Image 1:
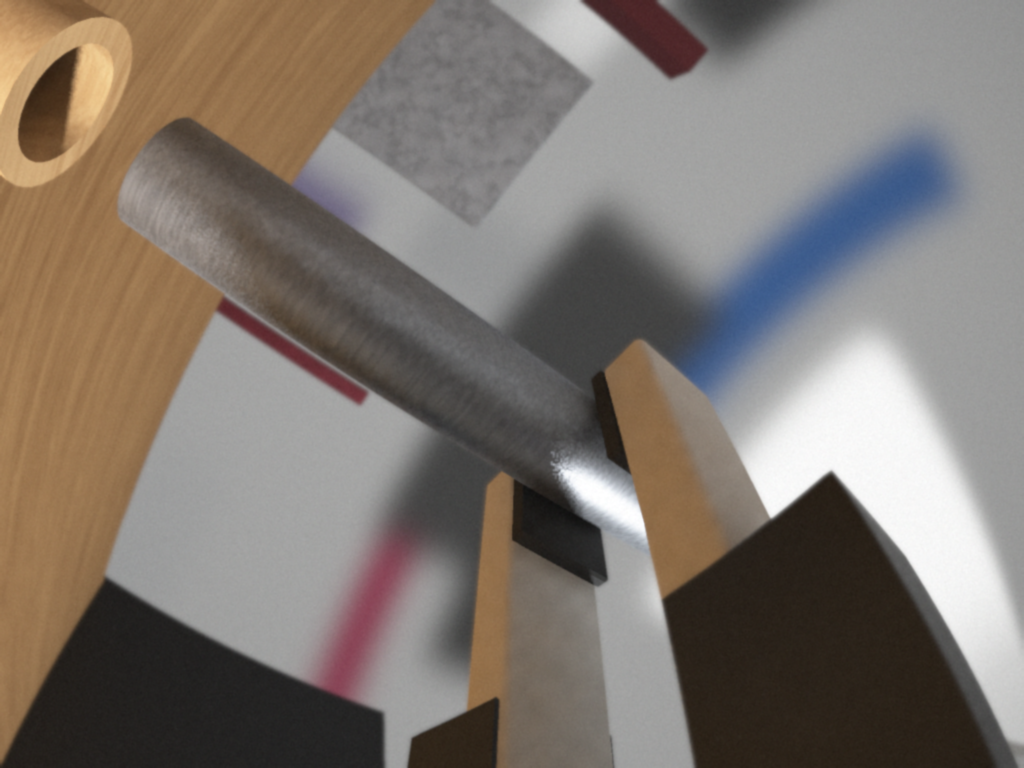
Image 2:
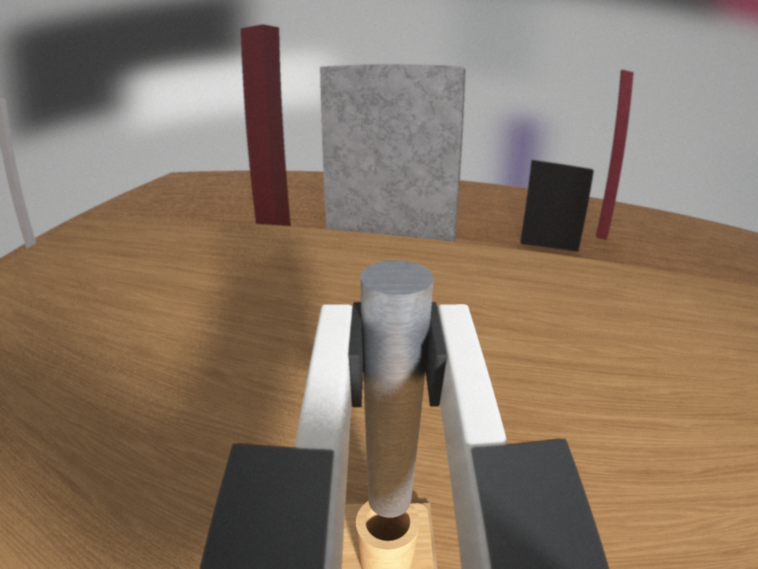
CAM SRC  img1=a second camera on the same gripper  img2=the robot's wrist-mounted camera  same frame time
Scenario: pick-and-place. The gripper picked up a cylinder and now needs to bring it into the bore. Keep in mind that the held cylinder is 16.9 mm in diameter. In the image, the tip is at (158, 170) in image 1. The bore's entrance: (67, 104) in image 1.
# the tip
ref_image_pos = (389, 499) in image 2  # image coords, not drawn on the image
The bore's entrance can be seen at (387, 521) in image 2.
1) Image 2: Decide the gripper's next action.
It's lined up and straight, so slide it straight in.
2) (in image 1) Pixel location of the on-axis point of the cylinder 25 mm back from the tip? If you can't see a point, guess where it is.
(295, 265)
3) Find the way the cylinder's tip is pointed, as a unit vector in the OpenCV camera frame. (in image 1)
[-0.78, -0.53, -0.33]
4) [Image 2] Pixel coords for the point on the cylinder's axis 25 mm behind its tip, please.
(391, 465)
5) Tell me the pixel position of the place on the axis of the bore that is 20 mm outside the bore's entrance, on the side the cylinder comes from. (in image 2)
(388, 500)
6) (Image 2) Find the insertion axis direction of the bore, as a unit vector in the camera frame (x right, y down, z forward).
[0.00, 0.87, 0.49]
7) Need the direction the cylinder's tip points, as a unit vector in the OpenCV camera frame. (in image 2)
[0.00, 0.87, 0.49]
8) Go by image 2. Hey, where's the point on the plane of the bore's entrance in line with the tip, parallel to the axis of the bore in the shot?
(388, 521)
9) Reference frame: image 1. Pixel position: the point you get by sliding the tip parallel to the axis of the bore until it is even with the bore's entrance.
(66, 106)
